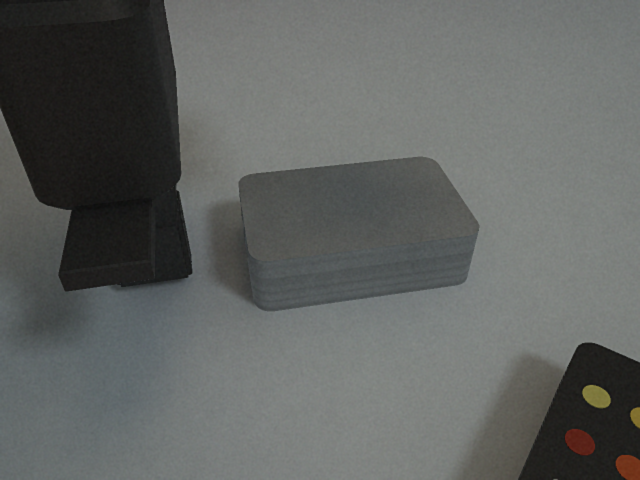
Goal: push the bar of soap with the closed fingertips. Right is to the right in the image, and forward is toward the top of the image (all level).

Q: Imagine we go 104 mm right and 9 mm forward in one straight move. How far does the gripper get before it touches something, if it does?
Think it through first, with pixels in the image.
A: Path of the gripper's tip: [155, 269] to [435, 255]
Height above the table: 5 mm to 5 mm
After 21 mm, a finger hits the bar of soap at [245, 230].
Answer: About 21 mm
